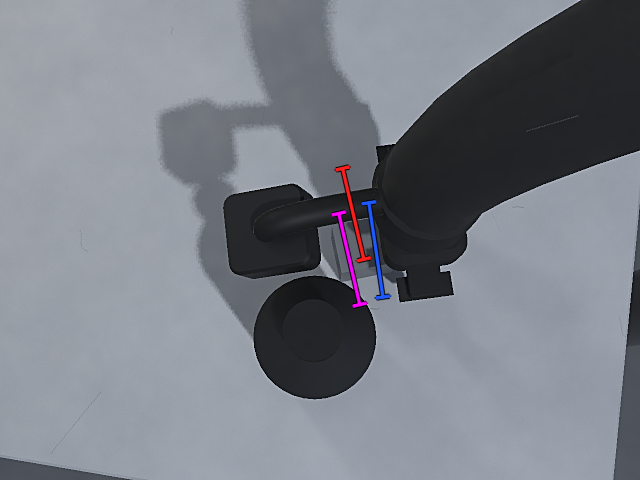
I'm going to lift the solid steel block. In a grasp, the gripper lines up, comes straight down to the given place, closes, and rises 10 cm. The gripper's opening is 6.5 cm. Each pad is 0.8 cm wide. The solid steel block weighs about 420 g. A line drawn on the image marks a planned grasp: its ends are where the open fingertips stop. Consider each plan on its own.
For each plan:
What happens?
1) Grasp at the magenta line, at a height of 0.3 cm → A finger hits the bottle on the way in.
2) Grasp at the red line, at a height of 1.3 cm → A finger hits the solid steel block on the way in.
